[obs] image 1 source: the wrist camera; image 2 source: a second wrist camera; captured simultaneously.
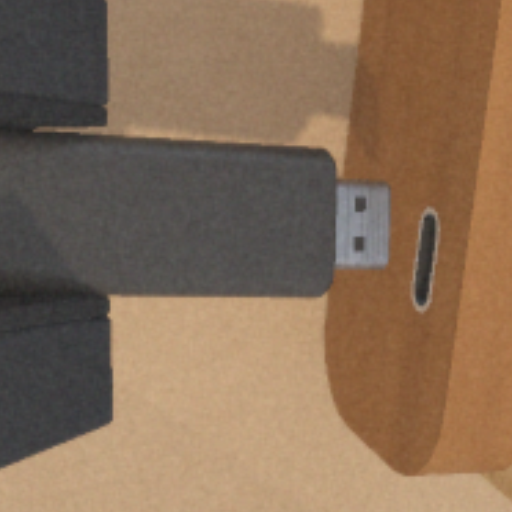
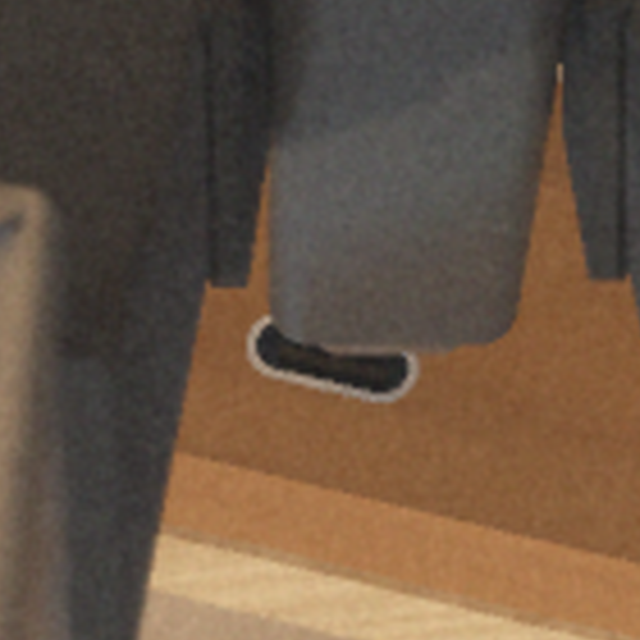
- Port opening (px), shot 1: (425, 259)
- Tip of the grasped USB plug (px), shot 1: (384, 225)
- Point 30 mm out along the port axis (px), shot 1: (114, 256)
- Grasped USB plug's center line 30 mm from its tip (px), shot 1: (72, 214)
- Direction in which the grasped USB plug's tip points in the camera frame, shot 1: [0.86, 0.04, 0.52]
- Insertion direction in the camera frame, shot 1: [0.90, 0.03, 0.44]
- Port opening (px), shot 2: (332, 356)
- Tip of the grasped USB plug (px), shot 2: (389, 335)
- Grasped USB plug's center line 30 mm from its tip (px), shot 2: (410, 82)
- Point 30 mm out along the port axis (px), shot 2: (336, 67)
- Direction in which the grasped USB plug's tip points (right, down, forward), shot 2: [-0.05, 0.58, 0.81]
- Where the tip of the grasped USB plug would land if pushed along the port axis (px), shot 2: (387, 376)
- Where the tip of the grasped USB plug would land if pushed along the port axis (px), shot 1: (432, 226)
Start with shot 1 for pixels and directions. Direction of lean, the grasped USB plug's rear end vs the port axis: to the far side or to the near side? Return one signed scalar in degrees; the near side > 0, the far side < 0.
+5
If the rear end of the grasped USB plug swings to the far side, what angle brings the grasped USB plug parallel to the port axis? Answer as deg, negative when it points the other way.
+5
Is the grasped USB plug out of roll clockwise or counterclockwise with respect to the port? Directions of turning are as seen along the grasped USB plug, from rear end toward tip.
Counterclockwise
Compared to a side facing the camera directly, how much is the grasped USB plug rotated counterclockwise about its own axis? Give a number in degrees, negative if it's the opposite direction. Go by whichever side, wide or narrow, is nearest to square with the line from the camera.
+1
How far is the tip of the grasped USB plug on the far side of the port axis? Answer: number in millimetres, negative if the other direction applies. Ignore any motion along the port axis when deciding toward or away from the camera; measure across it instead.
-1.3
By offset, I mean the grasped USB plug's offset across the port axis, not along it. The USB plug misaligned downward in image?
No
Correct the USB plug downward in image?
Yes
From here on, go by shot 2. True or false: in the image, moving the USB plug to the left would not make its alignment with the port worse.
True
